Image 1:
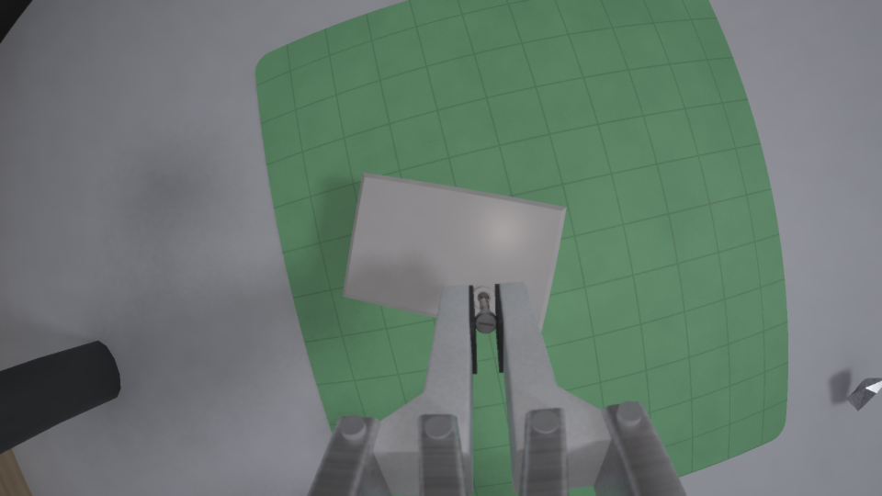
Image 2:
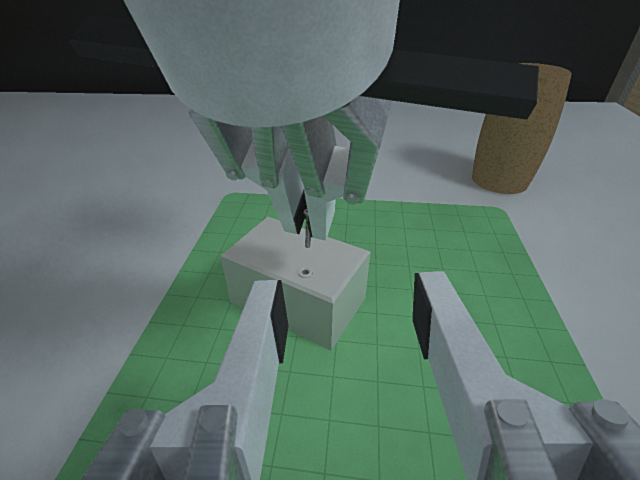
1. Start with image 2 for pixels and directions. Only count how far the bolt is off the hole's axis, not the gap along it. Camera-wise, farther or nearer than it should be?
Farther
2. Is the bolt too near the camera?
No
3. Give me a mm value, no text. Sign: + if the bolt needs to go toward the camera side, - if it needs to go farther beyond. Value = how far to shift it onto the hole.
1
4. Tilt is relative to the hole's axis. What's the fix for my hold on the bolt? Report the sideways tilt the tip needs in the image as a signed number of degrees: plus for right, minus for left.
2°
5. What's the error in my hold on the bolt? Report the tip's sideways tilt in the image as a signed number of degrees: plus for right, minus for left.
-2°
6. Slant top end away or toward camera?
away
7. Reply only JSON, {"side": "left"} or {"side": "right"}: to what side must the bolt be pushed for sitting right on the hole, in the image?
{"side": "left"}
